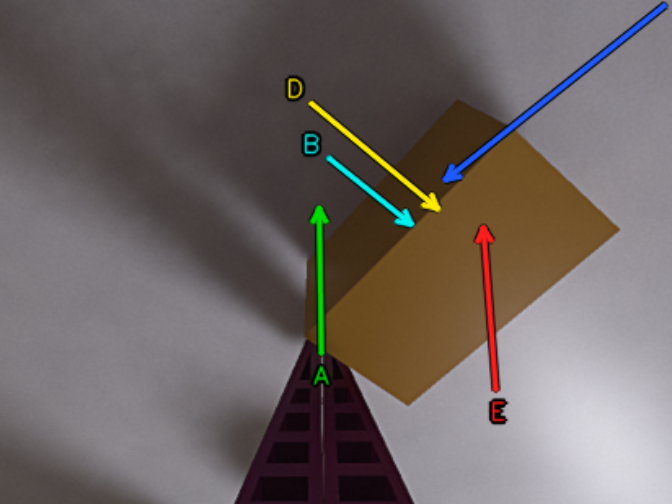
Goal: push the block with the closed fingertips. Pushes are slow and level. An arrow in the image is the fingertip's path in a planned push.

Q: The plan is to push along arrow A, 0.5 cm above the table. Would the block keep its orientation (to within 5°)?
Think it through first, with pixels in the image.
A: The push goes from [321, 353] to [319, 208].
In the image, it goes mostly up.
The center of mass is at [433, 248]. Projected to the push's height, it's at [422, 228].
The push's line passes left of the center of mass.
Pushing up, left of the center of mass, turns it clockwise.
Answer: No.
